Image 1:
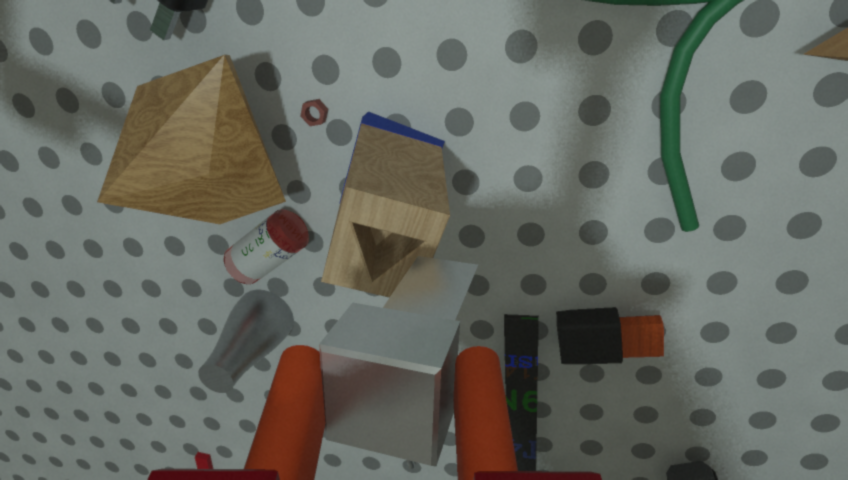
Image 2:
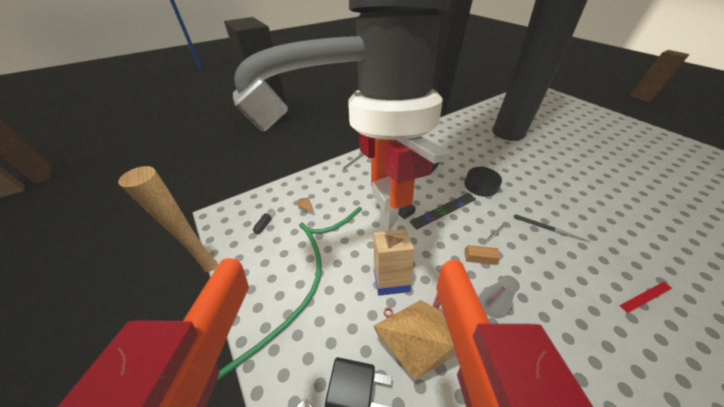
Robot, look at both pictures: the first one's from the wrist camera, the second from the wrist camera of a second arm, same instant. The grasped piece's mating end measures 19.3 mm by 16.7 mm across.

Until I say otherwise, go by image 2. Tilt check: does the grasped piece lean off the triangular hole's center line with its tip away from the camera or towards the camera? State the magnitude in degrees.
Away, 19.2°
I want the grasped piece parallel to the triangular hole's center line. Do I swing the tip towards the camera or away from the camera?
Towards
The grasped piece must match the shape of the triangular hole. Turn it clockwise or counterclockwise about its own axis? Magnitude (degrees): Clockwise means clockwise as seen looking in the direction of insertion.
Clockwise, 17.4°
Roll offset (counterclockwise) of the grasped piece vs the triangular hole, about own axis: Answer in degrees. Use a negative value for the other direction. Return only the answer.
17.4
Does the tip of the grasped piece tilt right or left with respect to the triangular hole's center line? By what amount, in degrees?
Left, 1.1°
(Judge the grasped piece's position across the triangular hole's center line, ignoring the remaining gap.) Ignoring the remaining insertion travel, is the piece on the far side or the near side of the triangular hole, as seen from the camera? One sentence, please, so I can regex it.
It is on the far side.
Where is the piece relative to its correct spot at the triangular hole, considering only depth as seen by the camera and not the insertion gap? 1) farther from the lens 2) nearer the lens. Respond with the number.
1
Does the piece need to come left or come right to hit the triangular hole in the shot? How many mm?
Right, 5.2 mm
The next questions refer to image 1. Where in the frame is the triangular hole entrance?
(383, 250)
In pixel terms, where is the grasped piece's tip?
(447, 276)
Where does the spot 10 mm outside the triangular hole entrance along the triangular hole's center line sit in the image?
(381, 268)
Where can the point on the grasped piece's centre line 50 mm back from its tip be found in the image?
(396, 372)
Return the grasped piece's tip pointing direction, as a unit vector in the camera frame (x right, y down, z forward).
[0.27, -0.38, 0.88]
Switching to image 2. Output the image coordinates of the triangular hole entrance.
(393, 240)
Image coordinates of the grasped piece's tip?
(388, 223)
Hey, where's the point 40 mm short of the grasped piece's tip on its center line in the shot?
(390, 201)
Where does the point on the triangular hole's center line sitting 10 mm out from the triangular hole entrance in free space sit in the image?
(393, 232)
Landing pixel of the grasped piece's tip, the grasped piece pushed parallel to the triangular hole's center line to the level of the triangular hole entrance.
(388, 227)
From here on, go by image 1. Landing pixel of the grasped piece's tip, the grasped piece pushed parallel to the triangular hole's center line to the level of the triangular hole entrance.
(445, 265)
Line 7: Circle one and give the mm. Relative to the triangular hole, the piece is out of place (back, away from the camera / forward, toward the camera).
Back, away from the camera, 6.1 mm
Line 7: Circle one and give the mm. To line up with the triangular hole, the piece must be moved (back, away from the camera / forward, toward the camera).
Forward, toward the camera, 6.1 mm
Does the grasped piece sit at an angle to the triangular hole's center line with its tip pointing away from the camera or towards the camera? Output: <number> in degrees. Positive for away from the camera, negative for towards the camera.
9.3
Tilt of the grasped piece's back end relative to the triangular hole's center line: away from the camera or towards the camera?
Towards
